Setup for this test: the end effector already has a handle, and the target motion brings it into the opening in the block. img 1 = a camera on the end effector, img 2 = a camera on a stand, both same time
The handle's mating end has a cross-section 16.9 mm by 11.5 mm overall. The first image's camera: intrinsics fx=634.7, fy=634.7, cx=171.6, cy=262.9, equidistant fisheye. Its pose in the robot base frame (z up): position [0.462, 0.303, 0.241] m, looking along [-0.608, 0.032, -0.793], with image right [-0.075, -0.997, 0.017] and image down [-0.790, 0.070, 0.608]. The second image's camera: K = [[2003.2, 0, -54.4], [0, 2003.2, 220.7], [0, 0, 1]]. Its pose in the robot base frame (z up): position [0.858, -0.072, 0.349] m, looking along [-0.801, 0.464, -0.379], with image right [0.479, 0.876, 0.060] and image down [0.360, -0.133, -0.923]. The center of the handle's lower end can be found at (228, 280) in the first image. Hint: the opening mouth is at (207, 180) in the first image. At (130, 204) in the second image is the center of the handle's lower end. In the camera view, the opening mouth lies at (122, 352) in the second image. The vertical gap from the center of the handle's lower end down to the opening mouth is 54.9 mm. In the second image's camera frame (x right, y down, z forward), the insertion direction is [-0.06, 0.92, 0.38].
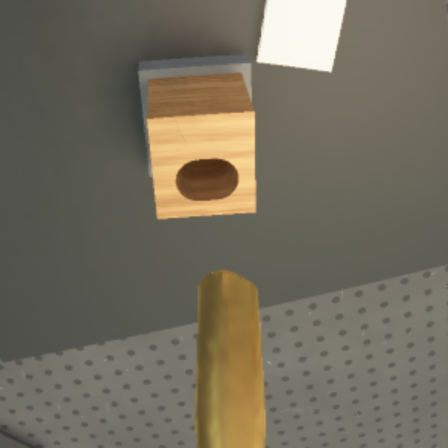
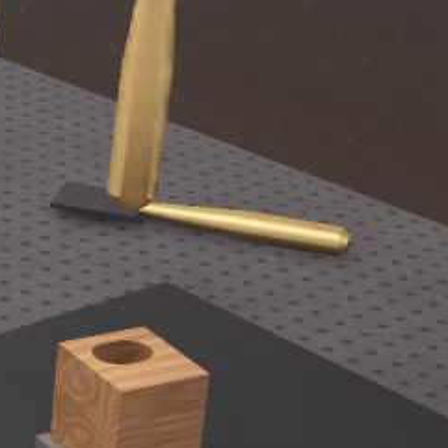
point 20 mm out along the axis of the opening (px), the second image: (128, 299)
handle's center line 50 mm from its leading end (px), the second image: (148, 59)
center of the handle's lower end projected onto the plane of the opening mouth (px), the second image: (115, 352)
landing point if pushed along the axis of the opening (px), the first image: (214, 182)
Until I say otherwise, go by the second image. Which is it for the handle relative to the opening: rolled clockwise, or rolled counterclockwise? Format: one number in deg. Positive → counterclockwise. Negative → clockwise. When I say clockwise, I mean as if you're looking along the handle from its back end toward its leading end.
-27.9
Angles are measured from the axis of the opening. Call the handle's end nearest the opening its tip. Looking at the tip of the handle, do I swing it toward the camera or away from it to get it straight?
Away
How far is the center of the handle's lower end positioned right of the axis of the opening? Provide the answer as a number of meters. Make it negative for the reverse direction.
-0.0024
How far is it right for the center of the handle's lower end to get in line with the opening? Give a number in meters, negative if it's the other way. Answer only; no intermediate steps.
0.0024
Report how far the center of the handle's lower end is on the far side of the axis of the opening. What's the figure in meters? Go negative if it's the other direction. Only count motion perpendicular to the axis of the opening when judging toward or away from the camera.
-0.0006
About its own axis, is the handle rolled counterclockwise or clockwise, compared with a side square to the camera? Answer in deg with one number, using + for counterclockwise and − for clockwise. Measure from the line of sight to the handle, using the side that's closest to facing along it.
8.1
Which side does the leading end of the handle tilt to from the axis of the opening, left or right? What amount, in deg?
left, 1.1 deg
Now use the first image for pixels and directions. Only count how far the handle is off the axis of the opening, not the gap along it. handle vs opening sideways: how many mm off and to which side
2.3 mm, right
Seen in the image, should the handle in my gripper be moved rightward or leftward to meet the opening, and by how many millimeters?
Leftward, 2.3 mm
